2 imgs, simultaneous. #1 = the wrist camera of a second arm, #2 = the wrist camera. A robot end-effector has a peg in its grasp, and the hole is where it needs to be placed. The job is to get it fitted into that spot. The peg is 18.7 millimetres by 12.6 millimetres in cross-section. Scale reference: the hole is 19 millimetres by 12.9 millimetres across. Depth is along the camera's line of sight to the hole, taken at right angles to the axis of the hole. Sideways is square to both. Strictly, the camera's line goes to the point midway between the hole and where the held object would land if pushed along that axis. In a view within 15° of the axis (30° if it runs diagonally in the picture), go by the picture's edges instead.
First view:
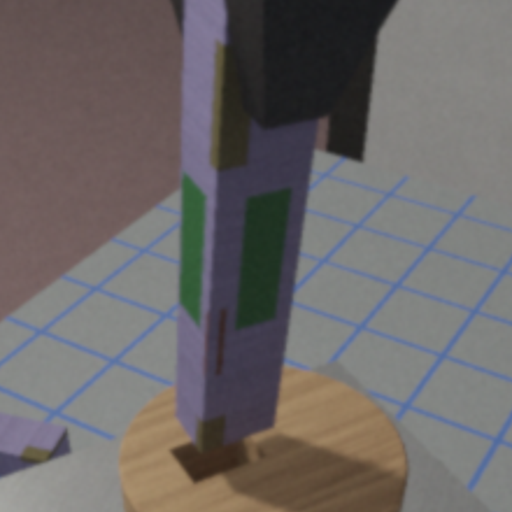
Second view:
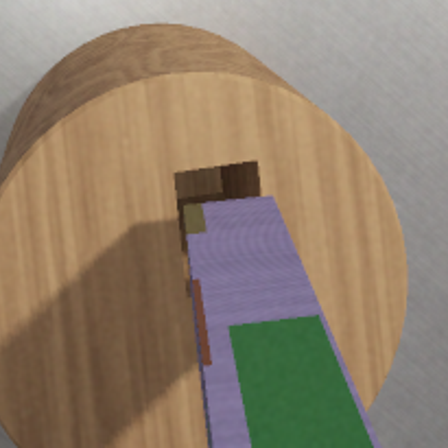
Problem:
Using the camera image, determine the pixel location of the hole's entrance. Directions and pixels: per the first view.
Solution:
(217, 452)

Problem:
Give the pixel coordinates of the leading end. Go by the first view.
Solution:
(224, 421)

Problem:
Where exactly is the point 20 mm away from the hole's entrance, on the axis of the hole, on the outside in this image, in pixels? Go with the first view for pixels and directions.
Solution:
(217, 385)

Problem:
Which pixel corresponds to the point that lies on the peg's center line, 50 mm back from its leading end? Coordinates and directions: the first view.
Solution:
(241, 227)

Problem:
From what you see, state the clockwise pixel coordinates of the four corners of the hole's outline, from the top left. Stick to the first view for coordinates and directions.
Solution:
(168, 449), (239, 423), (266, 456), (194, 484)

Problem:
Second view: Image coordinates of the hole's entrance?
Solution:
(222, 228)

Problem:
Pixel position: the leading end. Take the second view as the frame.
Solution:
(234, 266)

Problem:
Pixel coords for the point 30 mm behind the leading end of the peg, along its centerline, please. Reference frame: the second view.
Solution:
(266, 400)

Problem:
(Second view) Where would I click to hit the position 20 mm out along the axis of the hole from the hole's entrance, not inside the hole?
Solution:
(250, 289)

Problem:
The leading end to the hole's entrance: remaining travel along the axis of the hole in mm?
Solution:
9 mm

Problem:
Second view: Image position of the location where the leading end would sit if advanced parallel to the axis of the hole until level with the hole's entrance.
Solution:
(222, 240)

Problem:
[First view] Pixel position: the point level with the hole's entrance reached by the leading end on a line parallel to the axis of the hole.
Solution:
(224, 450)

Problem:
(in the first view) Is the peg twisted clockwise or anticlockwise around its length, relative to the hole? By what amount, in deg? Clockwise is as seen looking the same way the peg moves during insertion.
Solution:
clockwise, 1 deg

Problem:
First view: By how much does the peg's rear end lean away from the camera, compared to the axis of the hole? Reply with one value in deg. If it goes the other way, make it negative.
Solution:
-4

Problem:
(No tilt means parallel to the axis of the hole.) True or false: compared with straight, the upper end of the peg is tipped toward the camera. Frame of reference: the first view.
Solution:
True

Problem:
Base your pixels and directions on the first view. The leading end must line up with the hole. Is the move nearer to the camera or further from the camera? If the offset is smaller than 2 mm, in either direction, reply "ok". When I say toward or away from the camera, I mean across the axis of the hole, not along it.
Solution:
ok

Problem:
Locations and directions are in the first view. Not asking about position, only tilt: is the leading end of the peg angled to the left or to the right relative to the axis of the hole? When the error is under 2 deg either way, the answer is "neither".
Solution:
left

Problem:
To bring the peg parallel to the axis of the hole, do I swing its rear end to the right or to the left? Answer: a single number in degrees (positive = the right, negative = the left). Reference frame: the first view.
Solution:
-3

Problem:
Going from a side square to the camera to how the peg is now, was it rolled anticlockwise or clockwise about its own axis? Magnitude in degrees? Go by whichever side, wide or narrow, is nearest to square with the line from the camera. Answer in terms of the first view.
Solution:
anticlockwise, 32 deg

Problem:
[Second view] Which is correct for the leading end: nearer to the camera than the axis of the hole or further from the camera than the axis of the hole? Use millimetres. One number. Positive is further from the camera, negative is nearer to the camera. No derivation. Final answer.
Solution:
2

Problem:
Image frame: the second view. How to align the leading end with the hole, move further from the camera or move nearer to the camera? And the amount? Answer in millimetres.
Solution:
nearer, 2 mm
